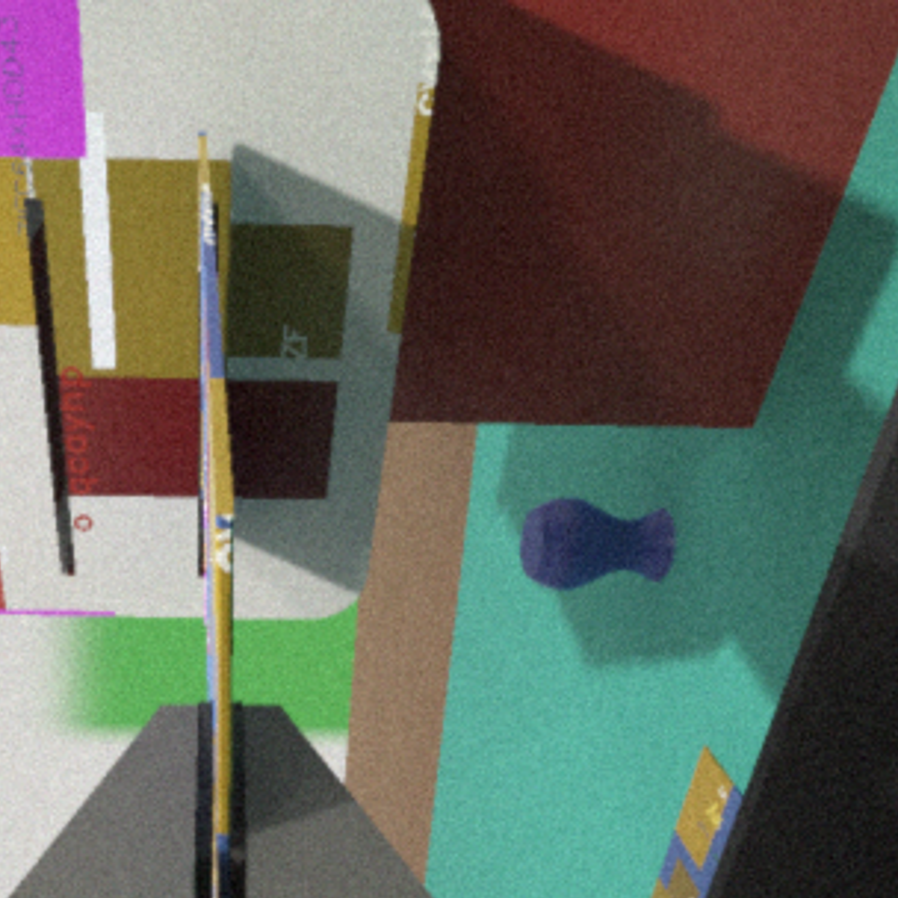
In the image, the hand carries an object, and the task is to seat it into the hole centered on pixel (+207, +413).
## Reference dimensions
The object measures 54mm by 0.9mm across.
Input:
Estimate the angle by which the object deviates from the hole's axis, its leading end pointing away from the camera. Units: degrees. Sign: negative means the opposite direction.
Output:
-1
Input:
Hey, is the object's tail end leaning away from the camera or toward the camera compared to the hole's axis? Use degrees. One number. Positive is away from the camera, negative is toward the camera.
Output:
1
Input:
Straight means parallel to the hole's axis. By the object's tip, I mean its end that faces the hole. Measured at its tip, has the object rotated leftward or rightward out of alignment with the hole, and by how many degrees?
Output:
Leftward, 2°
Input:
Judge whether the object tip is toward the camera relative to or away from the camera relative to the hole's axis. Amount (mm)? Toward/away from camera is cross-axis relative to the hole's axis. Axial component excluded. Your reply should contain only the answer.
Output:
toward, 9 mm
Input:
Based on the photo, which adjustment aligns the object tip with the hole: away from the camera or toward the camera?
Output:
away
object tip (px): [204, 355]
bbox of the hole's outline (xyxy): [197, 202, 219, 577]
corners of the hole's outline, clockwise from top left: [200, 202], [219, 202], [212, 577], [197, 577]
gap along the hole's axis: 2 mm
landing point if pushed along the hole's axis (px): [204, 350]
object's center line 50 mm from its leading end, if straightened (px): [198, 553]
